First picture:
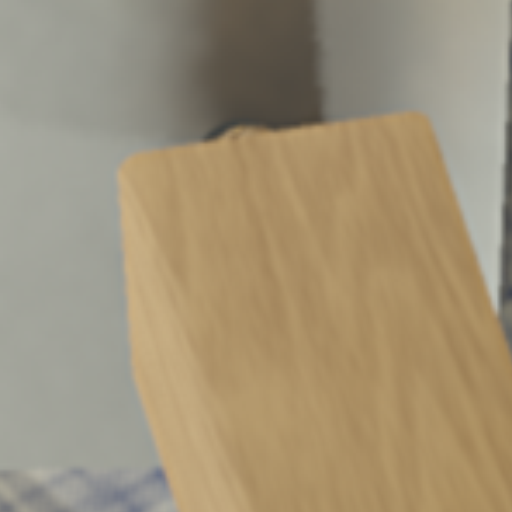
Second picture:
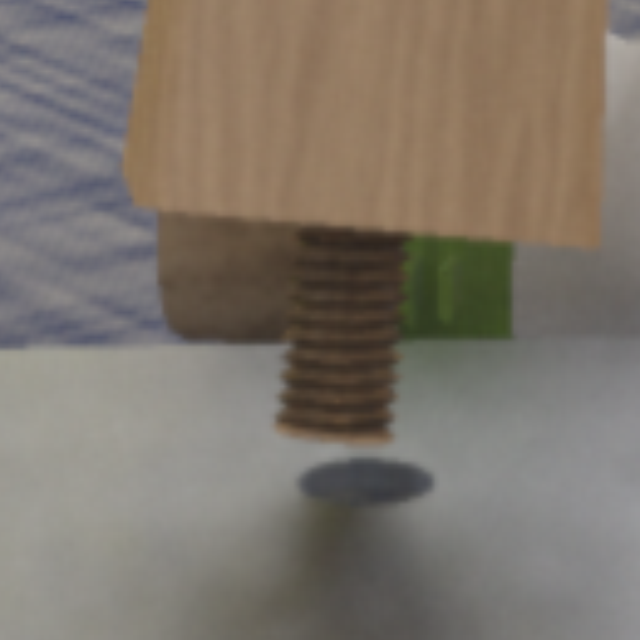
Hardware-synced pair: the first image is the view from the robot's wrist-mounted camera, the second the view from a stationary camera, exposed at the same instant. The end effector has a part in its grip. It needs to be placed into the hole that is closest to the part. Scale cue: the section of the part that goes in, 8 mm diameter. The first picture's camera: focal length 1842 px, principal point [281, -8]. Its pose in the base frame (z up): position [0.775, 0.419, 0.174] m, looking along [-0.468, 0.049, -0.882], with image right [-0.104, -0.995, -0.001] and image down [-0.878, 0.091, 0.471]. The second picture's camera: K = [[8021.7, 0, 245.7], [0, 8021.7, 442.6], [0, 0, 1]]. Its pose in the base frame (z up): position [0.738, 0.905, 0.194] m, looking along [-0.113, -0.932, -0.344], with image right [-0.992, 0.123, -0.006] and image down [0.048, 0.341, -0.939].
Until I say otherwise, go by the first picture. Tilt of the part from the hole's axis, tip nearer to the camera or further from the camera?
Nearer
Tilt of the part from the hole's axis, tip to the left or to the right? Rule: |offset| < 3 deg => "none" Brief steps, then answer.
Tip at [245, 155]
30 mm back along its center line: [318, 371]
If it were straight, that would be at [239, 349]
The difference has a component of 79.9 px to the right
At about 11.63 px/mm, that's 79.9 / 11.63 = 6.9 mm
Its back end leans asin(6.9 / 30) = 13° that way, so its tip points to the left
So: Left
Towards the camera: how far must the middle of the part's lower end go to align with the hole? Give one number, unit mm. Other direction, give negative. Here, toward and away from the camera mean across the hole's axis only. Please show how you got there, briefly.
The first picture: tip at [245, 155], hole at [241, 156]
The second picture: tip at [333, 436], hole at [365, 482]
Let g be the gap along the axis, d the offset away from the first picture's camera, and s the offset to the right in the first picture
s ≈ 0.4 mm
In the first picture it looks -0.1 mm out along the axis: 0.55 g + 0.84 d = -0.1
In the second picture it looks 2.9 mm out along the axis: 0.94 g + 0.35 s = 2.9
Solving: g = 2.9 mm, d = -2.0 mm
So: -2.0
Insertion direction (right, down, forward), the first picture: [0.00, -0.47, 0.88]
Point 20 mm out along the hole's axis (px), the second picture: [365, 181]
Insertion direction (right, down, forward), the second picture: [0.01, 0.94, 0.34]
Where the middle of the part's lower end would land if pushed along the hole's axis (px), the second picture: [333, 479]
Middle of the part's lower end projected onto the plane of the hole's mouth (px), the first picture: [246, 139]
